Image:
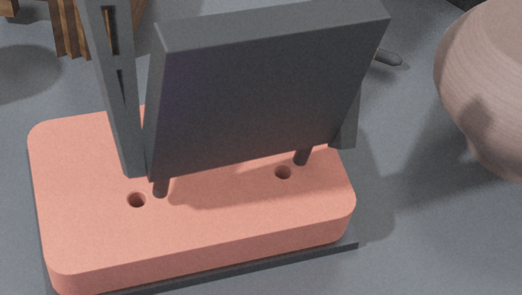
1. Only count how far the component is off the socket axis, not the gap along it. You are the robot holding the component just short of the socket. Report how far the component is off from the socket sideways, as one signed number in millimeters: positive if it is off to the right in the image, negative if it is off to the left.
+5 mm
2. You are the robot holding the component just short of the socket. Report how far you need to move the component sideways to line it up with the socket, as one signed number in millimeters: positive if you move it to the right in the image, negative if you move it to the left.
-5 mm
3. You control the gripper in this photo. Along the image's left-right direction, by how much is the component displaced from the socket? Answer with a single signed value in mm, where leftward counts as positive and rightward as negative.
-5 mm
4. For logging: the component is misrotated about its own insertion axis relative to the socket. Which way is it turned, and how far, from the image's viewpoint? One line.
counterclockwise 5 degrees
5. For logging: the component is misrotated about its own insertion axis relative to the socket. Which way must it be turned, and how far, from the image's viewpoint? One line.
clockwise 5 degrees
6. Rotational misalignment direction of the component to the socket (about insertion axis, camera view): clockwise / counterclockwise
counterclockwise
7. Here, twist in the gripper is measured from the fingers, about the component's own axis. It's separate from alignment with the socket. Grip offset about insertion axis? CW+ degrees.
-5°
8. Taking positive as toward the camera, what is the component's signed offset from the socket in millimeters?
-2 mm
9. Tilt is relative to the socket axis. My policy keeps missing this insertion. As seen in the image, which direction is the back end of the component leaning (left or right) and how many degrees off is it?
Right, 5 degrees
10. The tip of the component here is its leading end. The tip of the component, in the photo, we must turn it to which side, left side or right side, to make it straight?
right
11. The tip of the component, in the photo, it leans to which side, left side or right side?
left
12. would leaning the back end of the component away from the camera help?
no
